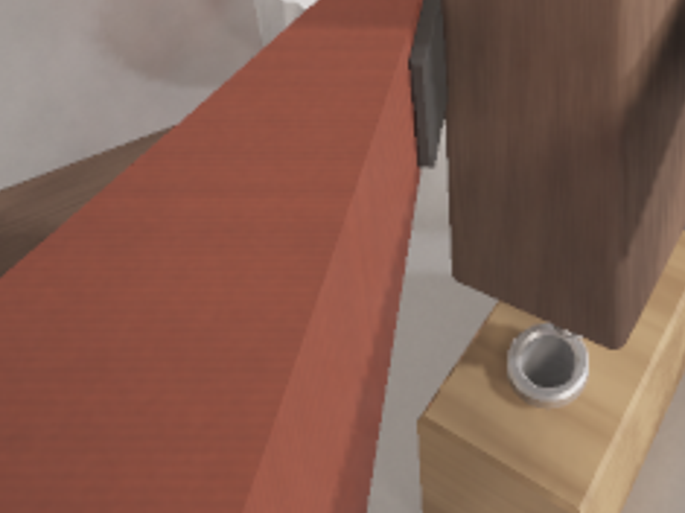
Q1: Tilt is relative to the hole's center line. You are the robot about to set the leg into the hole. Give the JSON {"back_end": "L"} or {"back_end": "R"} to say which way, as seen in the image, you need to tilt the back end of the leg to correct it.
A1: {"back_end": "R"}

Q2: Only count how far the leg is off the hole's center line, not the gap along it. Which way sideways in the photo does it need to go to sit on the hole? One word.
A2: left

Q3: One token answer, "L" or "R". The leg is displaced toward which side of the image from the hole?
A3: R

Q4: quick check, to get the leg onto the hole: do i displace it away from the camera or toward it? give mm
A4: toward the camera, 3.0 mm

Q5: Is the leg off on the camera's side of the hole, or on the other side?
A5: the other side

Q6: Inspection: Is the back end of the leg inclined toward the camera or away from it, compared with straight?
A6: The back end is inclined 3.5° away from the camera.

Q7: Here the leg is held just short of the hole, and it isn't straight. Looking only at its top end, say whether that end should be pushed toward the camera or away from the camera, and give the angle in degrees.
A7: Toward the camera, 3.5°
